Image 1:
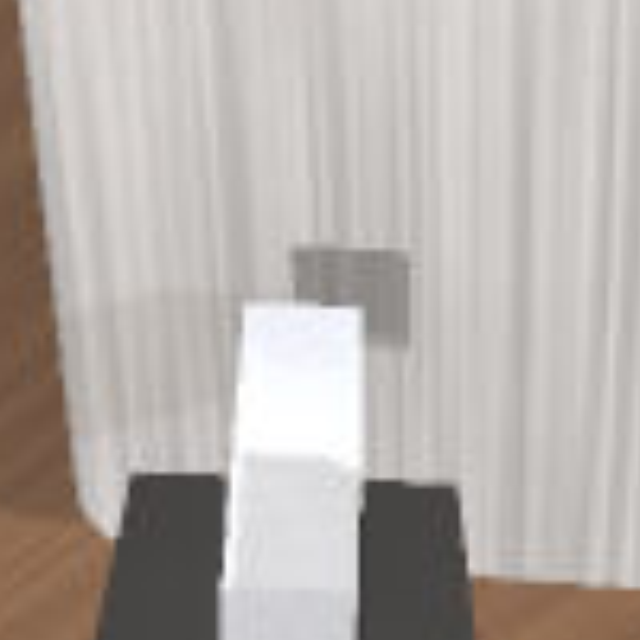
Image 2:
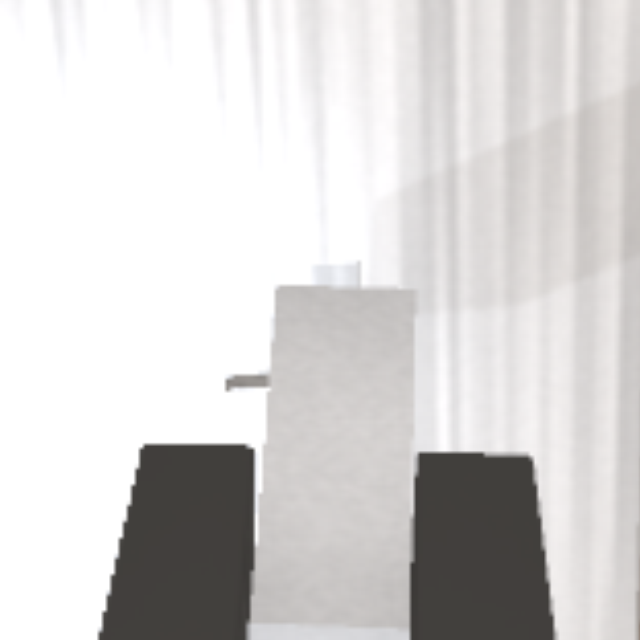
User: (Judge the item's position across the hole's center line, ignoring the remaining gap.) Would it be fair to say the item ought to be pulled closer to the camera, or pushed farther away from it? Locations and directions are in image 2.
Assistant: pushed
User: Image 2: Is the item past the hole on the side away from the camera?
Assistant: No
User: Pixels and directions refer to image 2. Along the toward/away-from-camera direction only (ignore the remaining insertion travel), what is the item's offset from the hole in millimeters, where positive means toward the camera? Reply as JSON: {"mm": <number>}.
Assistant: {"mm": 1.3}
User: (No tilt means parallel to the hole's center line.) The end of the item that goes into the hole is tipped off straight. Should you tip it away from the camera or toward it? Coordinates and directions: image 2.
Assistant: away
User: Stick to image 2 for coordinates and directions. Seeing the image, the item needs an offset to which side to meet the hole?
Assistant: The left
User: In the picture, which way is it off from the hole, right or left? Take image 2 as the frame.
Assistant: right
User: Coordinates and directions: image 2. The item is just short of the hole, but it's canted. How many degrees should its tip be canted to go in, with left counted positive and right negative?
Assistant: +7.4°
